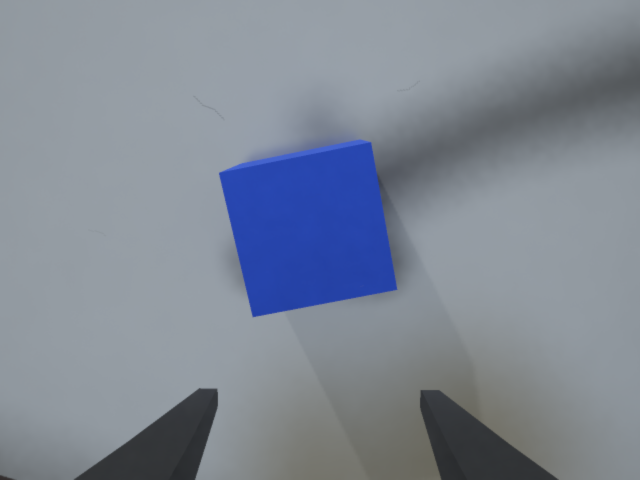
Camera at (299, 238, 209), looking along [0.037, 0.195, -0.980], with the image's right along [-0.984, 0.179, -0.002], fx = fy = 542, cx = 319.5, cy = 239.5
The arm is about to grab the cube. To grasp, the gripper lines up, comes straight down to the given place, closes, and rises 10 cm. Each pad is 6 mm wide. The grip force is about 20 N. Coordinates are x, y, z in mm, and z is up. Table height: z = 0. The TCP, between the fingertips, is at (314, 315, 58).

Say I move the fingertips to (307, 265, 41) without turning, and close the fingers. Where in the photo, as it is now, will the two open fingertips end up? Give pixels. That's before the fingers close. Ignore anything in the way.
(214, 222) and (408, 223)

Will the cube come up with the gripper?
Yes.
